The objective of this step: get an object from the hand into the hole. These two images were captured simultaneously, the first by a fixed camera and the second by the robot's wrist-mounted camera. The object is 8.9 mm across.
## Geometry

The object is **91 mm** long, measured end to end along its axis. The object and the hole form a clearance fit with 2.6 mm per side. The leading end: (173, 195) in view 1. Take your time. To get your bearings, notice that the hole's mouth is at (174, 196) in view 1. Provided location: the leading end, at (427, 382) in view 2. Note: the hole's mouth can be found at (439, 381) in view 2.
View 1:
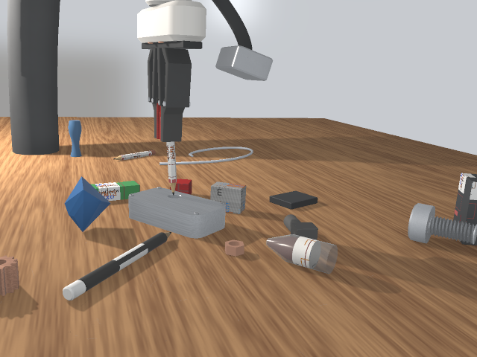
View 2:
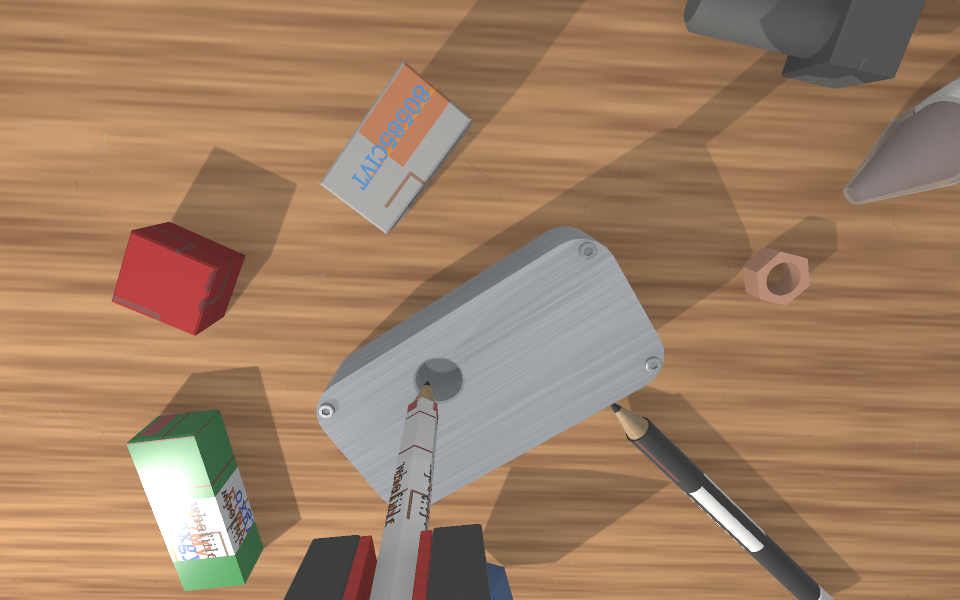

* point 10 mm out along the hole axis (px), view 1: (174, 187)
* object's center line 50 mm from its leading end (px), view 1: (171, 150)
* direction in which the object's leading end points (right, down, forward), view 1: [0.01, 0.96, 0.27]
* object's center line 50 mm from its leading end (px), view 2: (409, 511)
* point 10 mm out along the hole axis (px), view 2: (436, 397)
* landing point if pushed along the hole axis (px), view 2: (427, 382)
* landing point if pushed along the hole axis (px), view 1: (173, 195)
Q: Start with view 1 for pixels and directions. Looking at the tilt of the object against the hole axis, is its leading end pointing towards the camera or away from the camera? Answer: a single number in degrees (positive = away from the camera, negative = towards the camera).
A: 1
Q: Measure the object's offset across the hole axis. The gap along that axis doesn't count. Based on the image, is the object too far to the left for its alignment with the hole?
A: Yes
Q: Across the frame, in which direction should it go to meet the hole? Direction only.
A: right
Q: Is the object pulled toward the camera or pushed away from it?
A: pushed
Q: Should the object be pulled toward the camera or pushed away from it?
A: pulled
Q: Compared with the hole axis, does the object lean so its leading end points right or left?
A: right
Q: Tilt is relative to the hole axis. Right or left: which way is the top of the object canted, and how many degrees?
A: Left, 4 degrees
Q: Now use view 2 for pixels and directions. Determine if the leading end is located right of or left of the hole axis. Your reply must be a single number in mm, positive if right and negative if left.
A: -3.3
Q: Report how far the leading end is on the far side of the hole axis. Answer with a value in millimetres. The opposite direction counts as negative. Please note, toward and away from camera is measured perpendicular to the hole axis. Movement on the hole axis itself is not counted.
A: 0.9
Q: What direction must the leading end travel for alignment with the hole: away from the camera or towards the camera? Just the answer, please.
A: towards
